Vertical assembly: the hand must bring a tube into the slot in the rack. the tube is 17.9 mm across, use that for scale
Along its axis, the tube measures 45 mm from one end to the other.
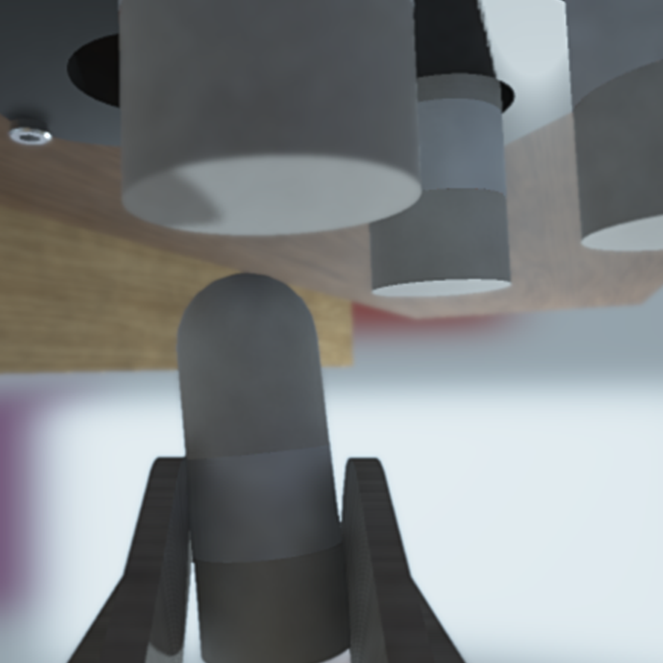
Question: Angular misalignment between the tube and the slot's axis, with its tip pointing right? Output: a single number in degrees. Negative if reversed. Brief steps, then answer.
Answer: Tip at (240, 276)
30 mm back along its center line: (264, 516)
If it were straight, that would be at (247, 513)
The difference has a component of 15.6 px right
At about 8.11 px/mm, that's 15.6 / 8.11 = 1.9 mm
Its tail end leans asin(1.9 / 30) = 4° that way, so its tip points left
So: -4
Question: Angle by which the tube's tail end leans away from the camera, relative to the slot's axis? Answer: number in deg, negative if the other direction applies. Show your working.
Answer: Tip at (240, 276)
30 mm back along its center line: (264, 516)
If it were straight, that would be at (247, 513)
The difference has a component of 5.8 px towards the camera
At about 1.88 px/mm, that's 5.8 / 1.88 = 3.1 mm
Its tail end leans asin(3.1 / 30) = 6° that way, so its tip points away from the camera
So: -6
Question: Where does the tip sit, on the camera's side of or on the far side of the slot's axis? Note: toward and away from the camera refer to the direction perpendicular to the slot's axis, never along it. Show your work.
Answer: Tip at (240, 276), slot at (161, 78)
Gap along the axis ≈ 22.5 mm
Pushed straight in, it lands at (236, 106)
Its miss has a component of 27.3 px away from the camera
Scale that way ≈ 3.44 px/mm
Offset = 27.3 / 3.44 = 7.9 mm
So: Far side
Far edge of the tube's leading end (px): (240, 279)
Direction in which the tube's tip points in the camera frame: [-0.10, -0.98, 0.17]
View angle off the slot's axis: 65°
